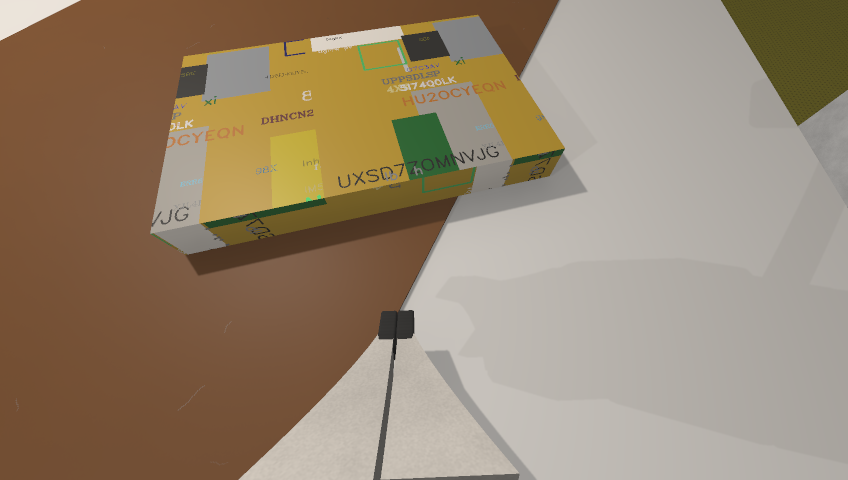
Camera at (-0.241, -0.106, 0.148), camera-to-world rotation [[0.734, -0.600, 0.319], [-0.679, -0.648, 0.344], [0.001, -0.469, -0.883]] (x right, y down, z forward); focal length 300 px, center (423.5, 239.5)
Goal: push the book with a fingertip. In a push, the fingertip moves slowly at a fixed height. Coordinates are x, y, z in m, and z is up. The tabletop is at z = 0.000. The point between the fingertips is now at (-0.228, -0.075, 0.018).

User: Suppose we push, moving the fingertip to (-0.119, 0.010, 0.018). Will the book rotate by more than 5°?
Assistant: Yes.

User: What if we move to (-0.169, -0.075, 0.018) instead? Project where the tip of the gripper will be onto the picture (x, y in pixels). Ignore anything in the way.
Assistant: (488, 236)

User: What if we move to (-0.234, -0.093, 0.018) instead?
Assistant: (415, 361)

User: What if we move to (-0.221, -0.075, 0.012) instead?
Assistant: (409, 310)

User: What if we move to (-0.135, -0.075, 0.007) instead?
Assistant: (525, 209)

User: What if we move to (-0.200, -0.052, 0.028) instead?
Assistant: (409, 234)

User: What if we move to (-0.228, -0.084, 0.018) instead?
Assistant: (410, 331)
